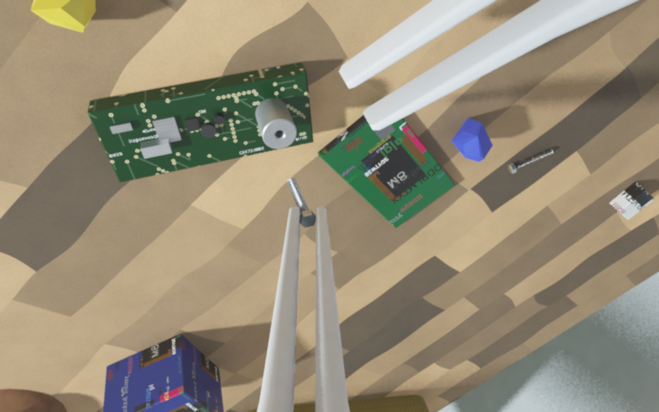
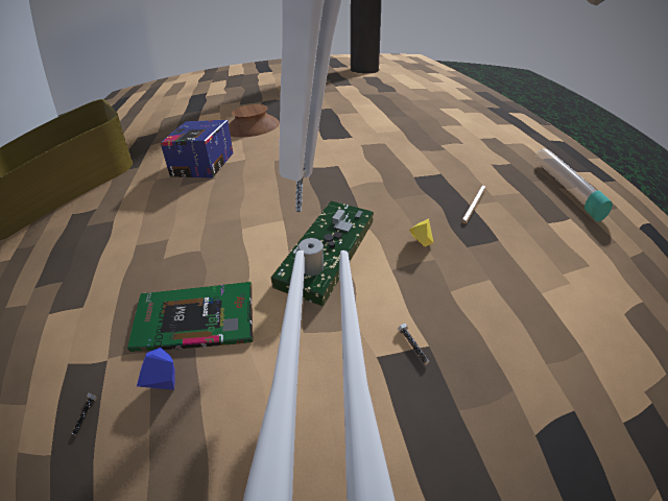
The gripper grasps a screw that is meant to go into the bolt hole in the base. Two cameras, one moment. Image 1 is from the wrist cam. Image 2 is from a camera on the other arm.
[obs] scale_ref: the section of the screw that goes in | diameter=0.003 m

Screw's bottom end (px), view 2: [298, 210]
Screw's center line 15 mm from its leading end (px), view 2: [299, 185]
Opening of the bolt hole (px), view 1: [279, 134]
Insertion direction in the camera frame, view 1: [-0.26, -0.64, 0.73]
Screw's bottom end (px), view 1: [291, 181]
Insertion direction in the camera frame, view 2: [0.01, 0.74, 0.68]
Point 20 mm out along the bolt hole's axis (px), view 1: [291, 167]
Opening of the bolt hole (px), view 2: [310, 245]
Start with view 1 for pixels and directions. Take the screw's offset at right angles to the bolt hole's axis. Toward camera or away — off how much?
5.6 mm away from the camera.
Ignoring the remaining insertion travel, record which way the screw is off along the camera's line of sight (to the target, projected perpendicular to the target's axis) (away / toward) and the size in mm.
Away, 5.6 mm
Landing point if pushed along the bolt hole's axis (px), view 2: [301, 241]
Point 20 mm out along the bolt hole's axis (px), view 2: [308, 214]
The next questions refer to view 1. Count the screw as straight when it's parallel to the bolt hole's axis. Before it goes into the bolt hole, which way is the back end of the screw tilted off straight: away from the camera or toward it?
The back end is tilted 7° toward the camera.
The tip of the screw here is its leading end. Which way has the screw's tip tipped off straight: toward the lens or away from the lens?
Away from the lens, by 7°.
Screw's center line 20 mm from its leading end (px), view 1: [305, 214]
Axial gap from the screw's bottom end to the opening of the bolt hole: 20.0 mm
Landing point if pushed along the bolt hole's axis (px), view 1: [280, 148]
